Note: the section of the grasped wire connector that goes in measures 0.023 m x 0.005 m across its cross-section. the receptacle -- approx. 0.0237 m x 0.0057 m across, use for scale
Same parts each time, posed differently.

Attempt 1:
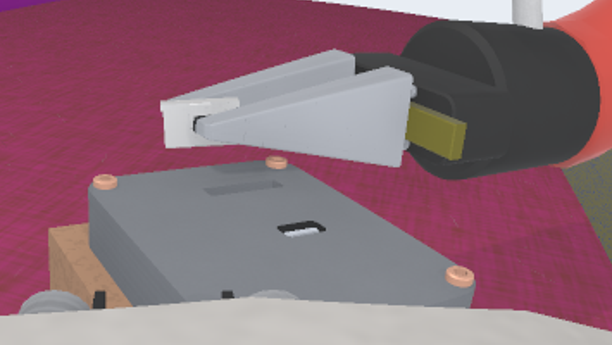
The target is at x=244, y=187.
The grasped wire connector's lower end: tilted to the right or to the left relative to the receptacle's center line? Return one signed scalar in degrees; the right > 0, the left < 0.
+6
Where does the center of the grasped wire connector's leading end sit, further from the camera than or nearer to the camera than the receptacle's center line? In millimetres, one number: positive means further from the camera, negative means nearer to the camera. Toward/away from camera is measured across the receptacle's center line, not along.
+28.1
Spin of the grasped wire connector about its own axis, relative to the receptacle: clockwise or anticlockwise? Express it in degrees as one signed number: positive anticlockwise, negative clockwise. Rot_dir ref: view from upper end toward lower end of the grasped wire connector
-24
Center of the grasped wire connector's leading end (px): x=201, y=144

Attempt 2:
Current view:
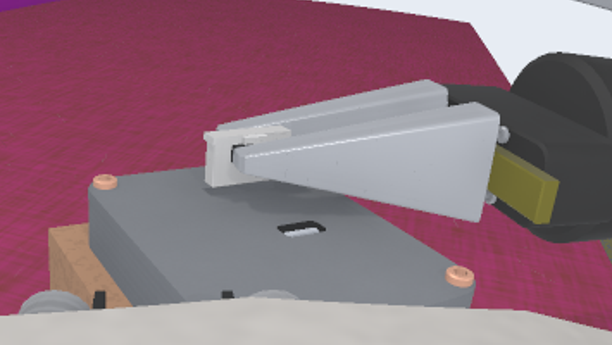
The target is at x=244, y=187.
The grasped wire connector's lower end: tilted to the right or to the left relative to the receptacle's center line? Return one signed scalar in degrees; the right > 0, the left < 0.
0
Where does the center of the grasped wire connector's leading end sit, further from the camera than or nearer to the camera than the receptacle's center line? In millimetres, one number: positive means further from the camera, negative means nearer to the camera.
-0.3
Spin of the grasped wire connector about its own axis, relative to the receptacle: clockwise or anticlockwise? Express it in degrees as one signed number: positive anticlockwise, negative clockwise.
0
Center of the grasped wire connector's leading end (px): x=244, y=180

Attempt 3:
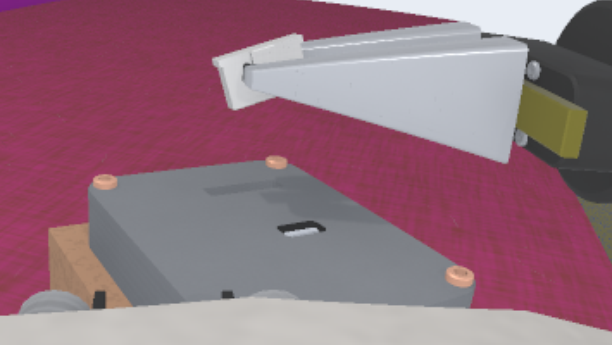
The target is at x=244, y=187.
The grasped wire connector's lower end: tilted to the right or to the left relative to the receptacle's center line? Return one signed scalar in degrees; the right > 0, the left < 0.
+18
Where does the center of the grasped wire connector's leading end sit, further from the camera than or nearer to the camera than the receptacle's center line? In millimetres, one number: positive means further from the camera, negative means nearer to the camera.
+2.4
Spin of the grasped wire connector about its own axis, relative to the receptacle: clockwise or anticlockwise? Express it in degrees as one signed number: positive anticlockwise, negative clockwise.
-10
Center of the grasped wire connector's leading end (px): x=269, y=96

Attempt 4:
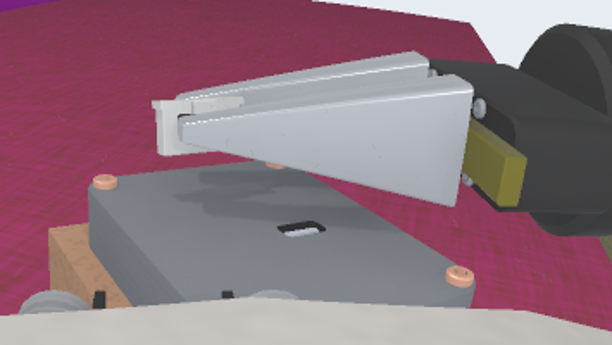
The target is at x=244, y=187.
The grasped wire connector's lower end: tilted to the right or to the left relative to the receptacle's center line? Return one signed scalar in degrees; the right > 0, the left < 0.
+5
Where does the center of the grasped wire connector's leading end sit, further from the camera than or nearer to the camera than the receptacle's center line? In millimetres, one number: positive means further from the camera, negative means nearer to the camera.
-4.2
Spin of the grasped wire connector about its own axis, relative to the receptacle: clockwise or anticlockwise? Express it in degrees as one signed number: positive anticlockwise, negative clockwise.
0
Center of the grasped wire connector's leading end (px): x=200, y=151

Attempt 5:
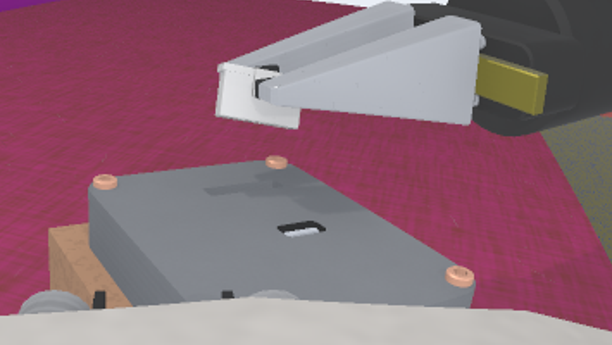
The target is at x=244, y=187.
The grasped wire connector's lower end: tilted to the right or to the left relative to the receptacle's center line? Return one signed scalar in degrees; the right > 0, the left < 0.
-2
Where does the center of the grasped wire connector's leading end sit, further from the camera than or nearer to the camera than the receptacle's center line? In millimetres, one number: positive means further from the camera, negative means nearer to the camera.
+1.5
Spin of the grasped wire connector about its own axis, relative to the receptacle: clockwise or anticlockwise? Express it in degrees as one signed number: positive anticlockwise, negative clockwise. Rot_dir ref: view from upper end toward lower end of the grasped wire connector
-13
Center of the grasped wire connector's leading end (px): x=256, y=122

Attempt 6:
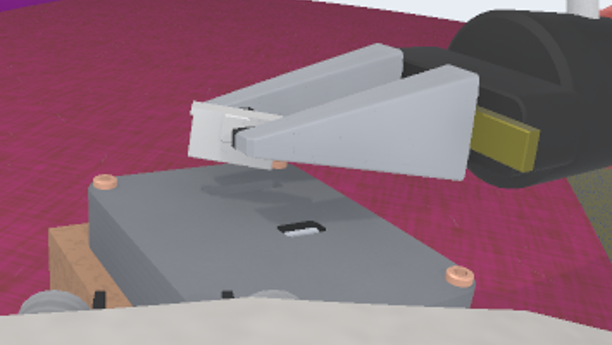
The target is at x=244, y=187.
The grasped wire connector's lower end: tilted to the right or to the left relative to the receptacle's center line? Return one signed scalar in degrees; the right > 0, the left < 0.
-5
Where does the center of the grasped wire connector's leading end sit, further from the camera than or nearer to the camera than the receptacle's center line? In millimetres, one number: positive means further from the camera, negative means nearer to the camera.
-2.1
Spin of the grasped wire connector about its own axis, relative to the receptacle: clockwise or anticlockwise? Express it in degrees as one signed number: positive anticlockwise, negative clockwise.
-32
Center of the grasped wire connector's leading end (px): x=229, y=160
